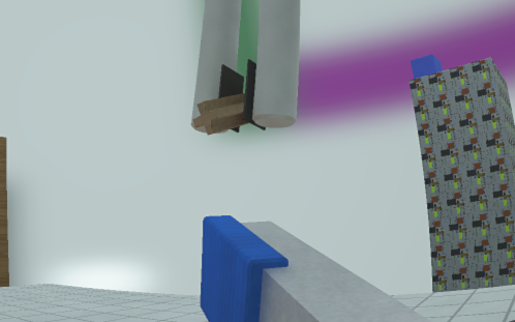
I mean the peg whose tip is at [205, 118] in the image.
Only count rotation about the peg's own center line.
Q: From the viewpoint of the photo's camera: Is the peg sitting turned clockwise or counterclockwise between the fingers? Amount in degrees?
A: counterclockwise, 13°
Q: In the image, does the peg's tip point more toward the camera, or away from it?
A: toward
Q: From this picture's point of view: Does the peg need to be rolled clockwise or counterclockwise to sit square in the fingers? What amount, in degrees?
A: clockwise, 13°
